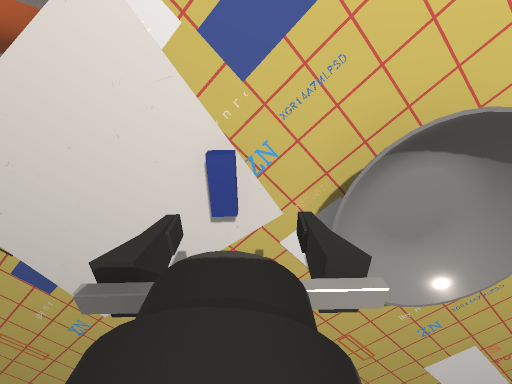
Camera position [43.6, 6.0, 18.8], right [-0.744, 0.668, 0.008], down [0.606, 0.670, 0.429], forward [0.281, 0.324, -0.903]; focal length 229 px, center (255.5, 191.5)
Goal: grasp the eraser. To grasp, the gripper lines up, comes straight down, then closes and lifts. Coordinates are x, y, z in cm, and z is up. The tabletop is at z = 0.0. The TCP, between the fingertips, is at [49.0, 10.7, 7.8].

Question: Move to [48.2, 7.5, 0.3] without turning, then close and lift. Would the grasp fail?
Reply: Yes
